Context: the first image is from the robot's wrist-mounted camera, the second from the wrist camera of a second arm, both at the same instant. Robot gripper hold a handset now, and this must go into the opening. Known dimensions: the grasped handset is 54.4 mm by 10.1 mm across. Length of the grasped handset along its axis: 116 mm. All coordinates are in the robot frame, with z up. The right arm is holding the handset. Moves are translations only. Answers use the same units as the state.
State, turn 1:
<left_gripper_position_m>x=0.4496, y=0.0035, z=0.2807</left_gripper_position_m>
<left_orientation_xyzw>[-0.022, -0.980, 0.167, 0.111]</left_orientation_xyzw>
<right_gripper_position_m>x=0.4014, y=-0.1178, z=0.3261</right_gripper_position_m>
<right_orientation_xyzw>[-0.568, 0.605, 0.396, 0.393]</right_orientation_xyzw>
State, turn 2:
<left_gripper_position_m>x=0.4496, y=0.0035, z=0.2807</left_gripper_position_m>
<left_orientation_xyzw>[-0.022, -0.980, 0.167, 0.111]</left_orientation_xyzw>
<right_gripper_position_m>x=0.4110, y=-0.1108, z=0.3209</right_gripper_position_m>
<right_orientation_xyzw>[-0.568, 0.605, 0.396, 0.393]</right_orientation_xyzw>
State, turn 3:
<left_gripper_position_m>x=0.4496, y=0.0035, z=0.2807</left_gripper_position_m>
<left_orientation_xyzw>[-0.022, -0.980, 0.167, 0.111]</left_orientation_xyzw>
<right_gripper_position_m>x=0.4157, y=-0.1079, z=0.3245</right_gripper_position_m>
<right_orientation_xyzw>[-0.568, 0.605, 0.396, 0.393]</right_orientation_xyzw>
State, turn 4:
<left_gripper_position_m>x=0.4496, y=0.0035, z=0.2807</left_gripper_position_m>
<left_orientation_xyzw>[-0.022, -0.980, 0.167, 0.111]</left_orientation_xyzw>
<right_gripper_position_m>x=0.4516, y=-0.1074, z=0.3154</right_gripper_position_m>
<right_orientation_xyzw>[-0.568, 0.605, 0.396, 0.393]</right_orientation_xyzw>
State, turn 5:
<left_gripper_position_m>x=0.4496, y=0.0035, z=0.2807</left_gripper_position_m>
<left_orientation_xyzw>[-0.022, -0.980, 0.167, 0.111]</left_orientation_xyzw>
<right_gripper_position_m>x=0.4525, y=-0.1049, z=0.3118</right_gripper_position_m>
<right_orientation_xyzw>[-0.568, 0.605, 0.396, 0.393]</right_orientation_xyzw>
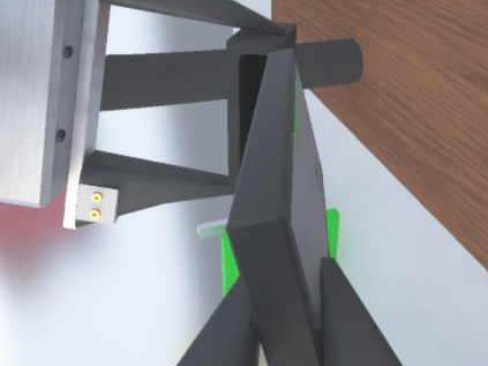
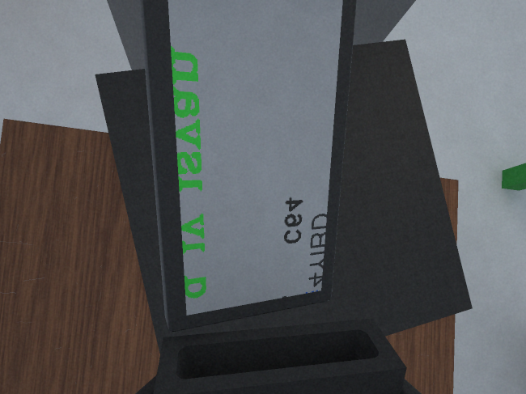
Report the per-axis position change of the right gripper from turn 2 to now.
x=0.0415, y=0.0059, z=-0.0091
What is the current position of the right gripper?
x=0.4525, y=-0.1049, z=0.3118
